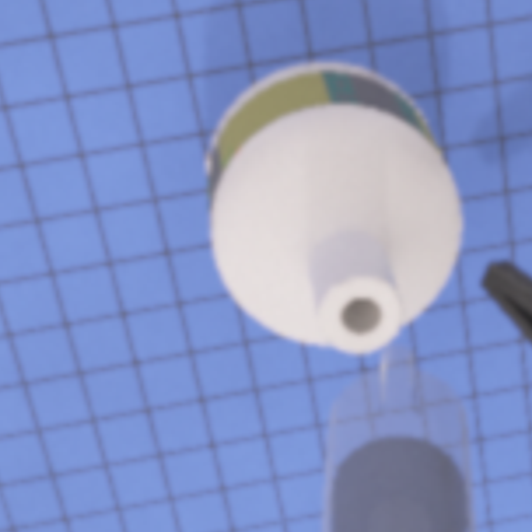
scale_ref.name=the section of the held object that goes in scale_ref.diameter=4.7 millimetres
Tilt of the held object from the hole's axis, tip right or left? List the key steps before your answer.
Tip at (397, 357)
30 mm back along its center line: (398, 490)
If it were straight, that would be at (437, 489)
The difference has a component of 37.2 px left
At about 9.22 px/mm, that's 37.2 / 9.22 = 4.0 mm
Its tail end leans asin(4.0 / 30) = 8° that way, so its tip points right
Answer: Right
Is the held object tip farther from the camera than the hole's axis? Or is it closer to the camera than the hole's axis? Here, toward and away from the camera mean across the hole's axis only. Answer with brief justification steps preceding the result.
Tip at (397, 357), hole at (361, 316)
Gap along the axis ≈ 19.0 mm
Pushed straight in, it lands at (377, 290)
Its miss has a component of 20.7 px closer to the camera
Scale that way ≈ 6.59 px/mm
Offset = 20.7 / 6.59 = 3.1 mm
Answer: Closer
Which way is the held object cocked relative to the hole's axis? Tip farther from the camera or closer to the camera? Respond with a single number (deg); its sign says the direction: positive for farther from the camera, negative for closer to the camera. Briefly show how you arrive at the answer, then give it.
Tip at (397, 357)
30 mm back along its center line: (398, 490)
If it were straight, that would be at (437, 489)
The difference has a component of 8.1 px closer to the camera
At about 7.59 px/mm, that's 8.1 / 7.59 = 1.1 mm
Its tail end leans asin(1.1 / 30) = 2° that way, so its tip points farther from the camera
Answer: 2
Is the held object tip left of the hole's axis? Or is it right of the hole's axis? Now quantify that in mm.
3.0 mm right
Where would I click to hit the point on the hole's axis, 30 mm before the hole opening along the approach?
(392, 430)
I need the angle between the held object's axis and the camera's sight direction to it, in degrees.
29
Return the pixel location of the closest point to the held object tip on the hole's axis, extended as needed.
(380, 385)
